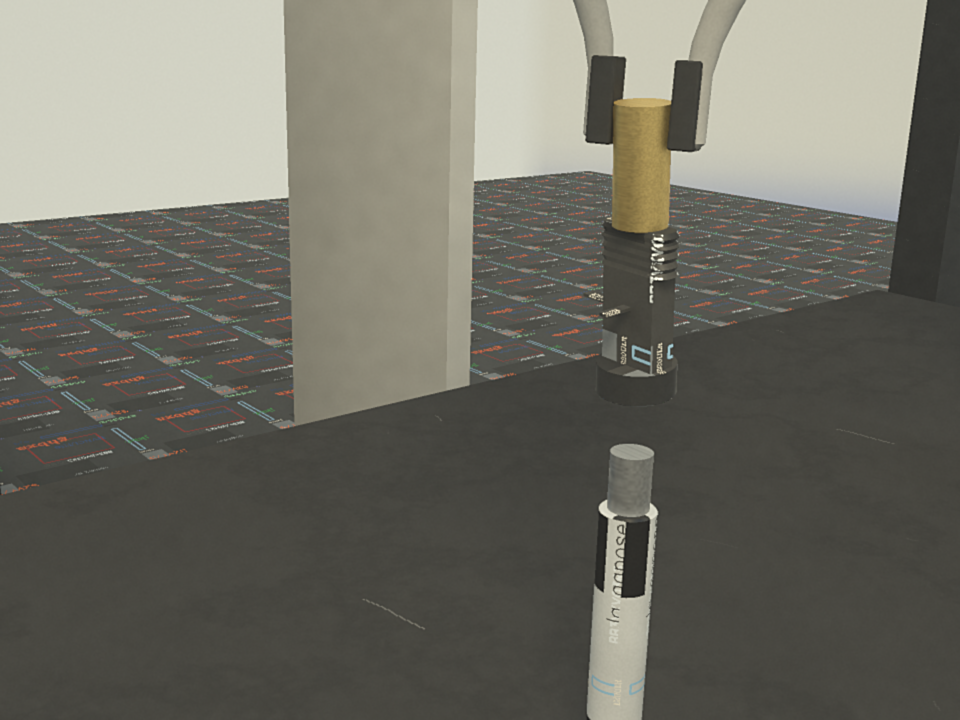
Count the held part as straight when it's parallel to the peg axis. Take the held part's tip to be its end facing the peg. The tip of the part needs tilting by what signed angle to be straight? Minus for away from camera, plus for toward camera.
+5°
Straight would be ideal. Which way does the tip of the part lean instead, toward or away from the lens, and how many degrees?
Away from the lens, 5°
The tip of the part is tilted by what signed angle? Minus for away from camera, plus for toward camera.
-5°
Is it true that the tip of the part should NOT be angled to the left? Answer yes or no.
no
